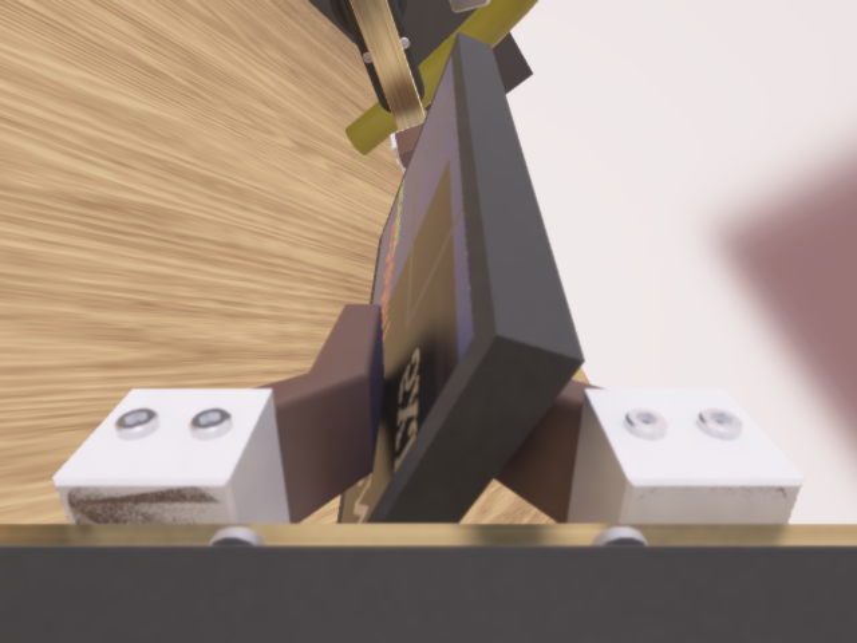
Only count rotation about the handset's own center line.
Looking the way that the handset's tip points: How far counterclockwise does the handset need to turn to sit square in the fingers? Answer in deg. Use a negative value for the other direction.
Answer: 21
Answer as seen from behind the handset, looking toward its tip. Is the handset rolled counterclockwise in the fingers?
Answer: no
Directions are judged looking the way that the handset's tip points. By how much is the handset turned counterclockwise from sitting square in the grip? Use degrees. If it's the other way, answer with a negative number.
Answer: -21
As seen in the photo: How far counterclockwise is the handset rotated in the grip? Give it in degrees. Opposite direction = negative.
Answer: -21
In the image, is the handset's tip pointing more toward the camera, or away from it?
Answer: away
